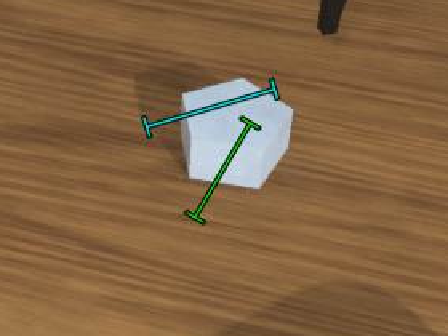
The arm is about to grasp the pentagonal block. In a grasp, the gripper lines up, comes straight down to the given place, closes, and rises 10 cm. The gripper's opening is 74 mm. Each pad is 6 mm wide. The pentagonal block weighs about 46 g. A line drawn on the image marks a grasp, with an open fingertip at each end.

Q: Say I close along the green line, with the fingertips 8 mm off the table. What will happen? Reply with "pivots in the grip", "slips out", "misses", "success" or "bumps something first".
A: bumps something first
